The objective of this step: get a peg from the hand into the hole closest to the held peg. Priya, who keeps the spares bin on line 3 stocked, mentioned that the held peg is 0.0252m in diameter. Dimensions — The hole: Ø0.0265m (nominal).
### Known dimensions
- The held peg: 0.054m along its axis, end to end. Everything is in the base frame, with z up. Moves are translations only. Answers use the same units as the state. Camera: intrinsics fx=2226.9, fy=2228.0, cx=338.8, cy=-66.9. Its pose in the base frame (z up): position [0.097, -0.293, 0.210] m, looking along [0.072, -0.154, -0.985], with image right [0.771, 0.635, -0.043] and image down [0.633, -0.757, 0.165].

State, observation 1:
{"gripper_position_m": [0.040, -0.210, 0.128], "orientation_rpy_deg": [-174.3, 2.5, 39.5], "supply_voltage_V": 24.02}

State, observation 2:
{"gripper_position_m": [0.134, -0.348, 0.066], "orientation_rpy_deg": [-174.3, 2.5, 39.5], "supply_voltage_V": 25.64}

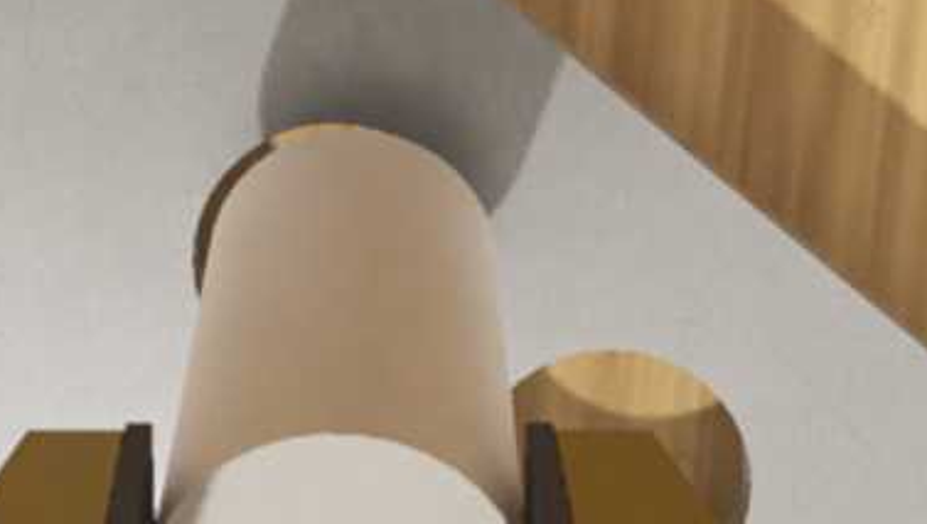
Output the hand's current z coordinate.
0.066
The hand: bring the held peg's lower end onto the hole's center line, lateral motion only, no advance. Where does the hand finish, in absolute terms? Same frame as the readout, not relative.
[0.134, -0.352, 0.066]
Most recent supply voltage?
25.64 V
